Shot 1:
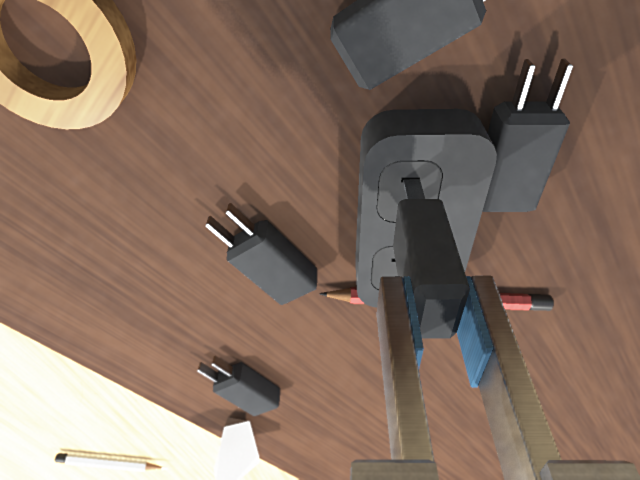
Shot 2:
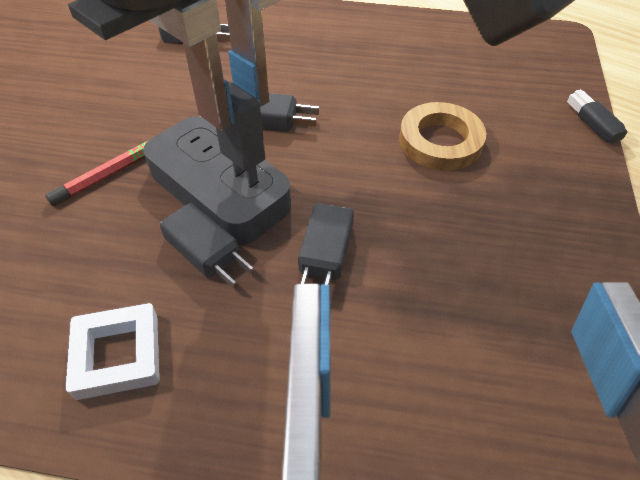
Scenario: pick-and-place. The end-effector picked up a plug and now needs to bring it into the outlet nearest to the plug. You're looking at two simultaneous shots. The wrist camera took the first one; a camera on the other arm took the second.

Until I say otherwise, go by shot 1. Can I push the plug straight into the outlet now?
Yes. It's lined up and straight, so guide it straight in.
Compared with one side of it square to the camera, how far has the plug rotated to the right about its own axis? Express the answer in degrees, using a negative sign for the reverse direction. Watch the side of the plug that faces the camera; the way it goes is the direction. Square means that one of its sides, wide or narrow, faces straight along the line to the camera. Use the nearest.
+17
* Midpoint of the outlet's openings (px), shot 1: [408, 193]
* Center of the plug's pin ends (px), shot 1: [409, 193]
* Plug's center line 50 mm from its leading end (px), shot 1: [431, 288]
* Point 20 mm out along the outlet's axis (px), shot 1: [416, 226]
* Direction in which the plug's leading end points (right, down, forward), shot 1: [0.01, -0.67, 0.74]
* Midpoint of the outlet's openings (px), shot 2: [246, 178]
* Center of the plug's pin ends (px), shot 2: [246, 178]
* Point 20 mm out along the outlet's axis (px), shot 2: [243, 154]
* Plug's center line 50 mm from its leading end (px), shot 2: [236, 112]
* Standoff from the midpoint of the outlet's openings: 0.0002 m
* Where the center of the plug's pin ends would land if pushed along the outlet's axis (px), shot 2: [246, 178]
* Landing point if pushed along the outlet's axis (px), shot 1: [409, 193]
